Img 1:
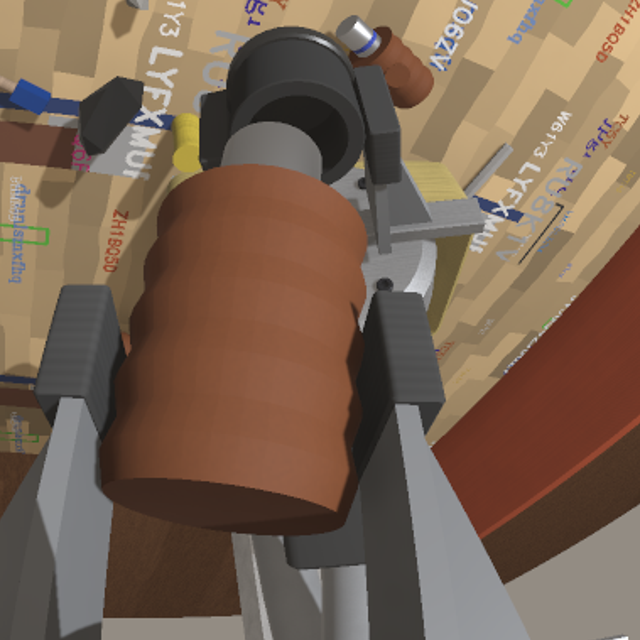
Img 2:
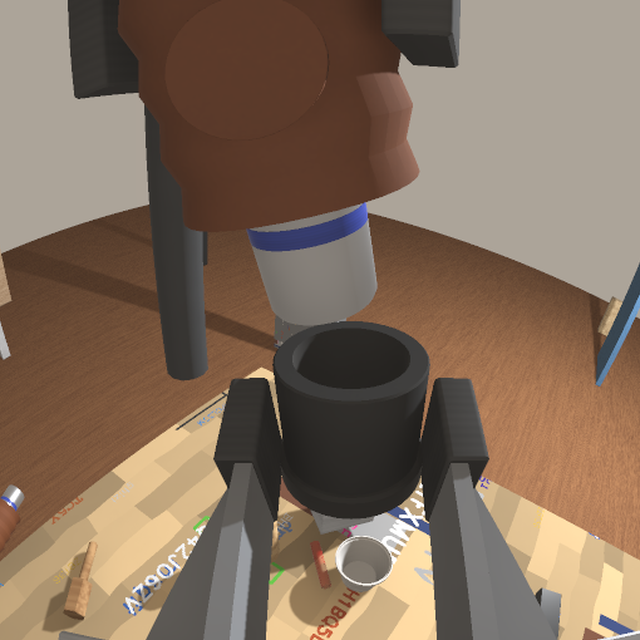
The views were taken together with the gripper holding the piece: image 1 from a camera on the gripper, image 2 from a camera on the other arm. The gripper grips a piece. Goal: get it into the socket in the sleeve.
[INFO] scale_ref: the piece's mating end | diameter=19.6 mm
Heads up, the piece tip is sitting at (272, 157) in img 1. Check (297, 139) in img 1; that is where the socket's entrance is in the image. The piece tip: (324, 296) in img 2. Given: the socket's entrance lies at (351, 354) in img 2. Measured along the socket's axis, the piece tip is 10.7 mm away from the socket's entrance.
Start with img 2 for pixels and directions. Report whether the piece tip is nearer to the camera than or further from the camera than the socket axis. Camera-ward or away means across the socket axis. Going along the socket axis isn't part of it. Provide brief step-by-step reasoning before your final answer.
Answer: Img 2: tip at (324, 296), socket at (351, 354)
Img 1: tip at (272, 157), socket at (297, 139)
Let g be the gap along the axis, d the offset away from img 2's camera, and s the offset to the right in img 2
s ≈ -4.8 mm
In img 2 it looks 11.0 mm out along the axis: 0.86 g + 0.51 d + 0.02 s = 11.0
In img 1 it looks 3.0 mm out along the axis: 0.52 g - 0.85 d - 0.1 s = 3.0
Solving: g = 10.8 mm, d = 3.6 mm
=> further
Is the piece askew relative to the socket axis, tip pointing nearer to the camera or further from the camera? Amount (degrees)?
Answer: 8° further
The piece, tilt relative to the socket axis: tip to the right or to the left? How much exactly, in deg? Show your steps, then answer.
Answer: Tip at (324, 296)
50 mm back along its center line: (259, 16)
If it were straight, that would be at (317, 17)
The difference has a component of 53.9 px to the left
At about 7.04 px/mm, that's 53.9 / 7.04 = 7.7 mm
Its back end leans asin(7.7 / 50) = 9° that way, so its tip points to the right
=> 9° right
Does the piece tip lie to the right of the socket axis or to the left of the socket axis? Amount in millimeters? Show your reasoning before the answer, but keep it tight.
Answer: Tip at (324, 296), socket at (351, 354)
Gap along the axis ≈ 10.7 mm
Pushed straight in, it lands at (326, 346)
Its miss has a component of 25.1 px to the left
Scale that way ≈ 5.21 px/mm
Offset = 25.1 / 5.21 = 4.8 mm
=> 4.8 mm left
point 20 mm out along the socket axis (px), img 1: (303, 193)
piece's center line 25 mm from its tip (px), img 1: (258, 253)
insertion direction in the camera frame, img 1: [0.01, -0.83, 0.55]
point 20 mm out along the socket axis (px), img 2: (351, 253)
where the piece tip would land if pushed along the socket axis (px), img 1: (271, 130)
